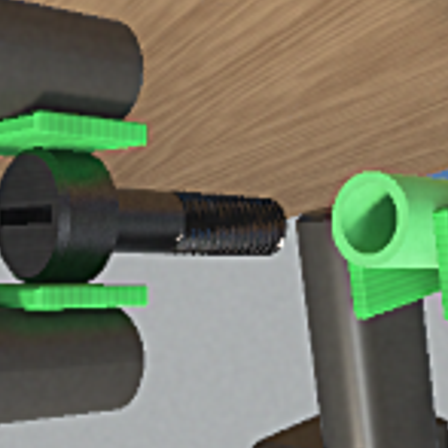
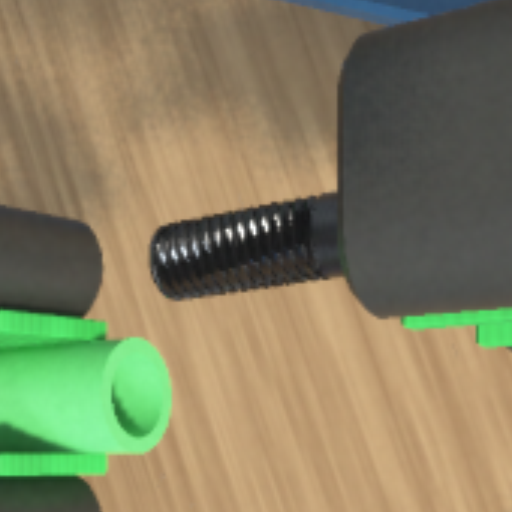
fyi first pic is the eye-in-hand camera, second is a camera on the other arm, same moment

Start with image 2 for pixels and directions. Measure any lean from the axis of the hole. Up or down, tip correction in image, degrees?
Up 2°
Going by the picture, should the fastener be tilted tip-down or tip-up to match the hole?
tip-up
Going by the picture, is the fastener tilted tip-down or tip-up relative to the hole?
tip-down
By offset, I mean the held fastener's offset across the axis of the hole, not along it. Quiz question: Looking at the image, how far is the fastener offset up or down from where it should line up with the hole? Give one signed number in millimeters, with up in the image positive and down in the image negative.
+13 mm
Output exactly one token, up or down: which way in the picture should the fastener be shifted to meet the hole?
down
